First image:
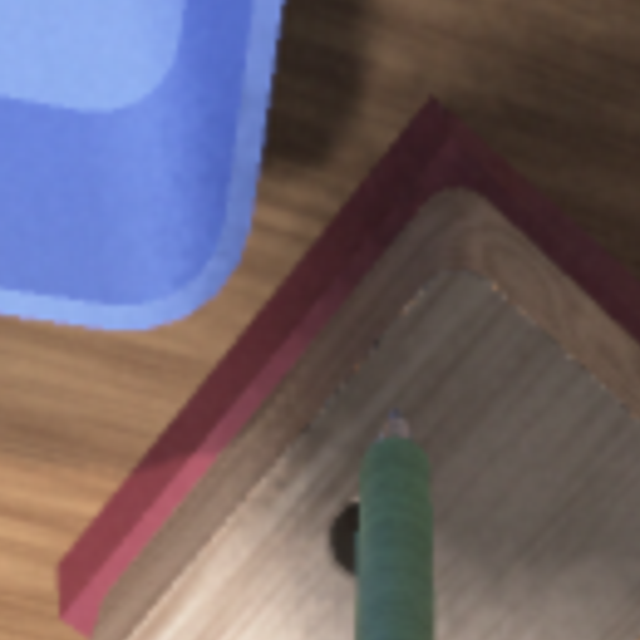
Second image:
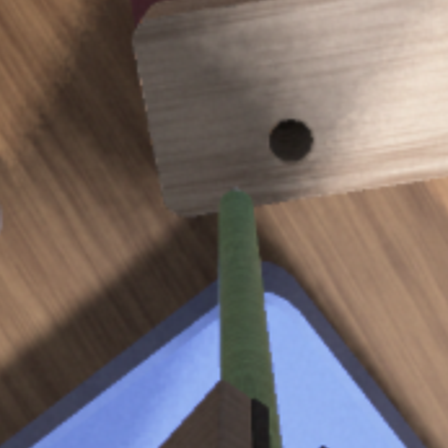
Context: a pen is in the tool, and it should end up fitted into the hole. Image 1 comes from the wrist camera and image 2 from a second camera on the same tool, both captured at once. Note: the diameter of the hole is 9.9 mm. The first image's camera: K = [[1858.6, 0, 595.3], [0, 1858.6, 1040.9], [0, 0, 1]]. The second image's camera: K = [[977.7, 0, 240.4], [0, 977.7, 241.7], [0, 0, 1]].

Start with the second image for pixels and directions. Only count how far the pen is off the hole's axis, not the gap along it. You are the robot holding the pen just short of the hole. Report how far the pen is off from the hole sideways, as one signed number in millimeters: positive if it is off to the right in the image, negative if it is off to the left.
-14 mm
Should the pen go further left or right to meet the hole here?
right
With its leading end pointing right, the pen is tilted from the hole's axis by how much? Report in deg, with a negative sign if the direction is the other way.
-0.9
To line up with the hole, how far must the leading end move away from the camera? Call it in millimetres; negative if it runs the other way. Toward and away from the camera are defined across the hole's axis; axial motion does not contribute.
-9
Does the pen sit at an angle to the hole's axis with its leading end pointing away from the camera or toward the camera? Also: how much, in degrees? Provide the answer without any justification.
Away, 2.0 deg
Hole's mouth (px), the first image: [372, 542]
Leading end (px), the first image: [396, 410]
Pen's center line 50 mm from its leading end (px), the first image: [395, 630]
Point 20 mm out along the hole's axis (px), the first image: [367, 619]
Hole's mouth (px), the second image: [291, 141]
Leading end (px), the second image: [234, 187]
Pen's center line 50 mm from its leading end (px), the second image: [239, 259]
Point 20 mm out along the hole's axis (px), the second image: [296, 165]
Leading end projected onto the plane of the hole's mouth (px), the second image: [234, 185]
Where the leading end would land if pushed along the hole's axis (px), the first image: [396, 405]
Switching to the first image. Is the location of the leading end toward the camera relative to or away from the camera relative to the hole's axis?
Toward
